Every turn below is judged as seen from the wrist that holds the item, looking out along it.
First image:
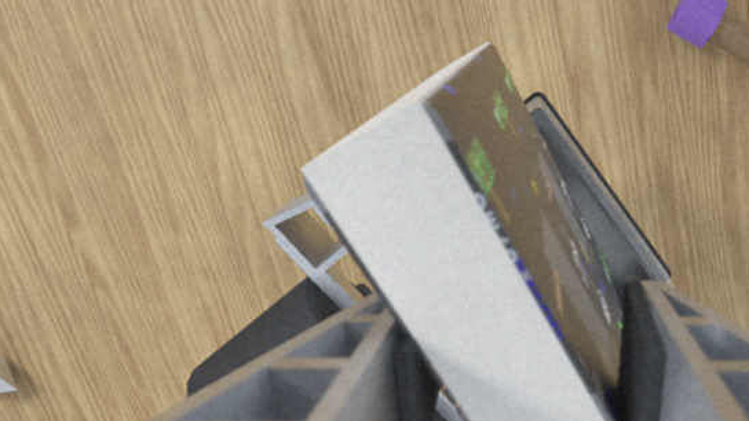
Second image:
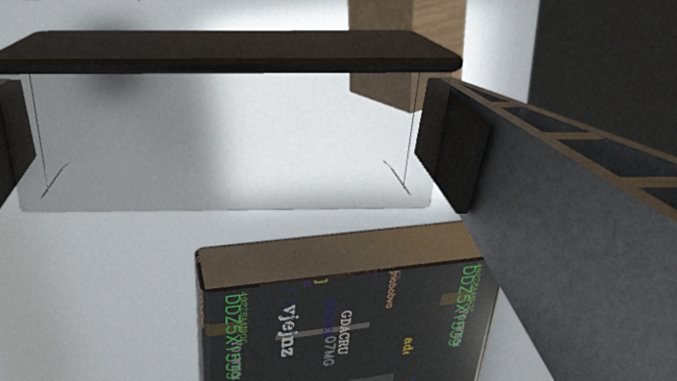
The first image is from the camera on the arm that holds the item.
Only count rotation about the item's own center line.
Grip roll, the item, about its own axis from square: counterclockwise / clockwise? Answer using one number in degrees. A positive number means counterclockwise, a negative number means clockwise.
29
